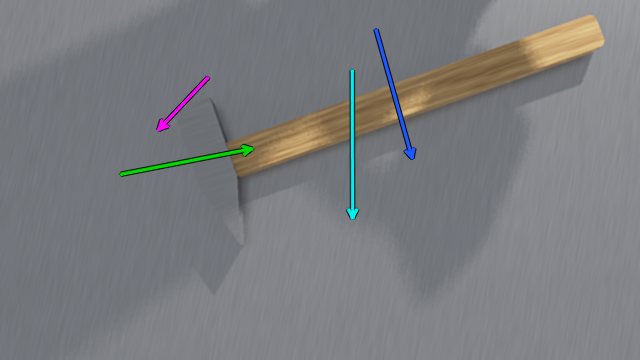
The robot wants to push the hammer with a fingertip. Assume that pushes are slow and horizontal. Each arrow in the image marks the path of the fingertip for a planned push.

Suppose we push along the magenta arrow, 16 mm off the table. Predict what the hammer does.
It slides, and turns counterclockwise by about 5° (seen from above).
